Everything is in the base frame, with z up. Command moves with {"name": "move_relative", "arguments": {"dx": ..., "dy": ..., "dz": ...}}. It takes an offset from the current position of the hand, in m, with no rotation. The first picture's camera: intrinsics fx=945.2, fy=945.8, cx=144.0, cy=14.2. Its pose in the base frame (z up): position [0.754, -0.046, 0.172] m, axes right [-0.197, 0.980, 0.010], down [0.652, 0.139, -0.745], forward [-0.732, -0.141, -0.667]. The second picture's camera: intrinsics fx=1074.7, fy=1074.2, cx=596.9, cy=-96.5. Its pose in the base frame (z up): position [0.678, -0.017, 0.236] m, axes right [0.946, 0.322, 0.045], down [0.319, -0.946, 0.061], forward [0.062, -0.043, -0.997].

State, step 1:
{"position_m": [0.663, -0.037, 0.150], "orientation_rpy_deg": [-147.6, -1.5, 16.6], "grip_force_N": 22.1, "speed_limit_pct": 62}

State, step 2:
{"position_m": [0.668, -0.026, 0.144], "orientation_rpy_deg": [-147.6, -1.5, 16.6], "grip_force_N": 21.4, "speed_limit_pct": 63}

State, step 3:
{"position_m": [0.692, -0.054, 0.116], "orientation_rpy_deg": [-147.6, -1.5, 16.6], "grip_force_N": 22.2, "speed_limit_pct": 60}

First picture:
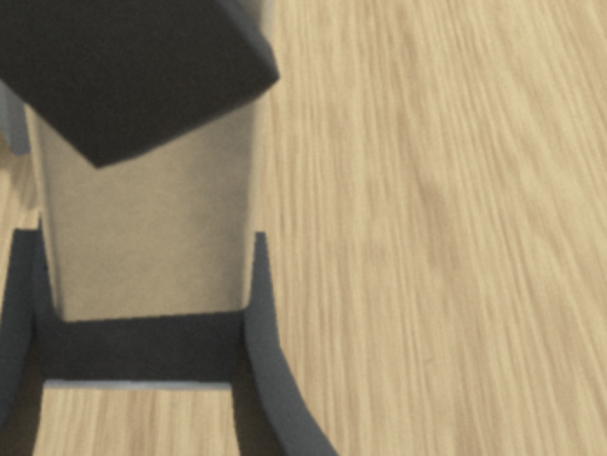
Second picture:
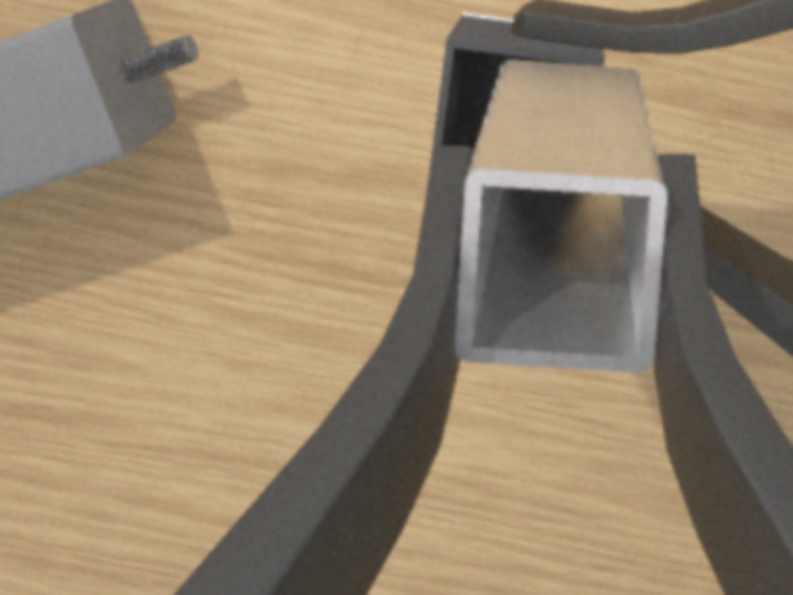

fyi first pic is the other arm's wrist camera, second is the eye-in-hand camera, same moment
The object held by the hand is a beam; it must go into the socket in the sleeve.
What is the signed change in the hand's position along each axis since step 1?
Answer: [0.029, -0.017, -0.034]

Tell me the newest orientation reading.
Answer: [-147.6, -1.5, 16.6]

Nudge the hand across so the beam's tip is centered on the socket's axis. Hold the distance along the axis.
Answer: {"name": "move_relative", "arguments": {"dx": -0.007, "dy": -0.002, "dz": 0.000}}

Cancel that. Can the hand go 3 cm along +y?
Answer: {"name": "move_relative", "arguments": {"dx": 0.000, "dy": 0.030, "dz": 0.000}}
